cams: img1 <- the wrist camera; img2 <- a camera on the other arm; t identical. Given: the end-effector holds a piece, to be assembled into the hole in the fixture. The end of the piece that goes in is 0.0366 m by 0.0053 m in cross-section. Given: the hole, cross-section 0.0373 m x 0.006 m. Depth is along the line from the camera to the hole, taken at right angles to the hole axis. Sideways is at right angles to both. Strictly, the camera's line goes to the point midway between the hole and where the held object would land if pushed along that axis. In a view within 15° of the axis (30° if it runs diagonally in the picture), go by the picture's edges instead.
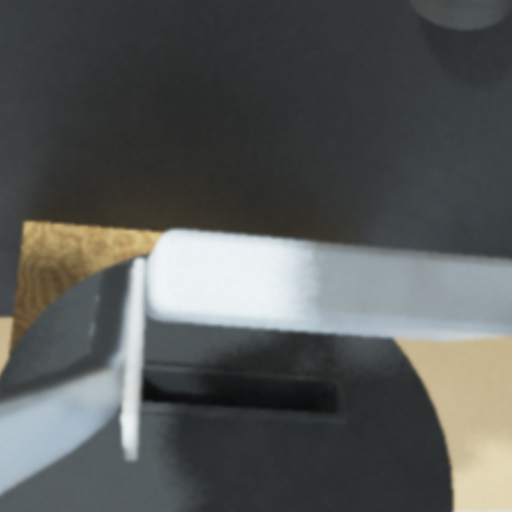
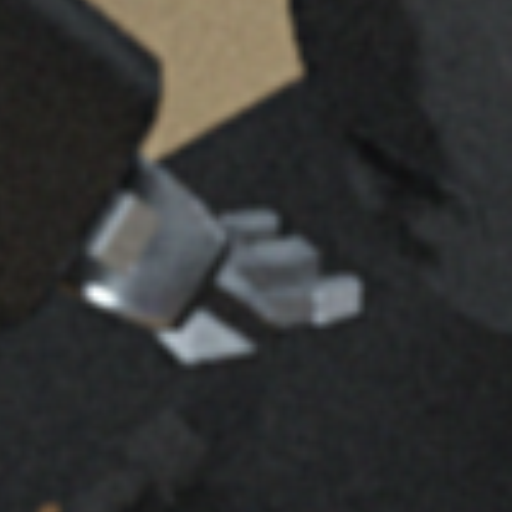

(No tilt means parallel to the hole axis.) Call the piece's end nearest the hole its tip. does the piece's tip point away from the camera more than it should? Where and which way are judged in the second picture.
yes
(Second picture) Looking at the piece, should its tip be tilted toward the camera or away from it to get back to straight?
toward
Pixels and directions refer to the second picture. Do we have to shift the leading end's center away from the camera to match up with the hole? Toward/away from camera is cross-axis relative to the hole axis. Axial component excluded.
no
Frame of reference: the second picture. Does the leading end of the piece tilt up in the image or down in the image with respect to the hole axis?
down
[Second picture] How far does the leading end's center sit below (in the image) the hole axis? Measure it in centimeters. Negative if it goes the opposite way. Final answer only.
0.4
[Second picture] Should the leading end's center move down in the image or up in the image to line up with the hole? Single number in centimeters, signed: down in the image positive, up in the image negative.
-0.4
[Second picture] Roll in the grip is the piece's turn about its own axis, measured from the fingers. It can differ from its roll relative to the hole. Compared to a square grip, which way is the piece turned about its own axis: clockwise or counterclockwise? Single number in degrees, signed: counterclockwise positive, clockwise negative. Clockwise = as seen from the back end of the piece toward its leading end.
-3
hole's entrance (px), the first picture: (235, 391)
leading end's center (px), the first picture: (267, 310)
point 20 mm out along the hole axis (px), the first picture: (264, 347)
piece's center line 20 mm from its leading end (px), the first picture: (309, 296)
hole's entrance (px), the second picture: (408, 178)
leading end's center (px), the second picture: (310, 259)
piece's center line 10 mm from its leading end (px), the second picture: (258, 268)
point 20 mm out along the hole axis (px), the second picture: (314, 230)
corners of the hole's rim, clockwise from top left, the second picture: (350, 129), (465, 201), (472, 230), (357, 156)
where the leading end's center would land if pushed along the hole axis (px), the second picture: (414, 200)
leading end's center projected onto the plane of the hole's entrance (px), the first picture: (235, 365)
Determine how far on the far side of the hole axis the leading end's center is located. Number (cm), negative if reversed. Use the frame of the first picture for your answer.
0.4
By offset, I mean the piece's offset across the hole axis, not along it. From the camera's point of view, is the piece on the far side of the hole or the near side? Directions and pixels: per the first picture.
The far side
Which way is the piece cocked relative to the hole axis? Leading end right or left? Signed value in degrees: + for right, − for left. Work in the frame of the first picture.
-11
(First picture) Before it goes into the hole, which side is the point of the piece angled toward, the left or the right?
It's angled toward the left.
